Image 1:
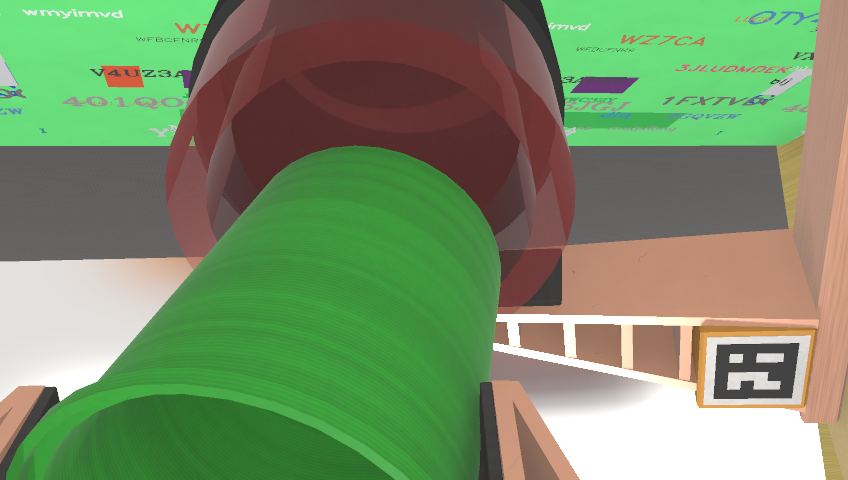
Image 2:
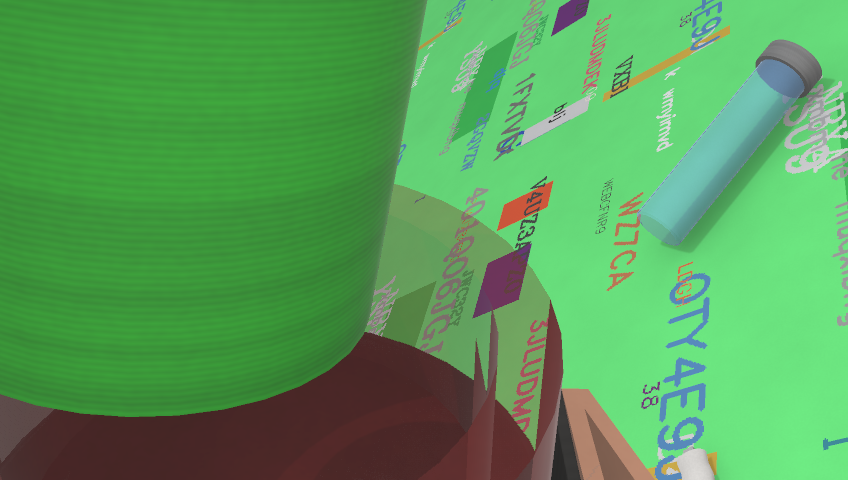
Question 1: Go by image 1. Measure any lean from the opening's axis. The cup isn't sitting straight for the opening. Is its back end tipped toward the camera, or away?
Toward
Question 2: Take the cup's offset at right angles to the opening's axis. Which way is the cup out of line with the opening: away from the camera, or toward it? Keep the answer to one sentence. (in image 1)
It is out of line away from the camera.
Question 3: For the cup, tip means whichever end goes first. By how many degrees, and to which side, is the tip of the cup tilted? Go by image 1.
11° to the right
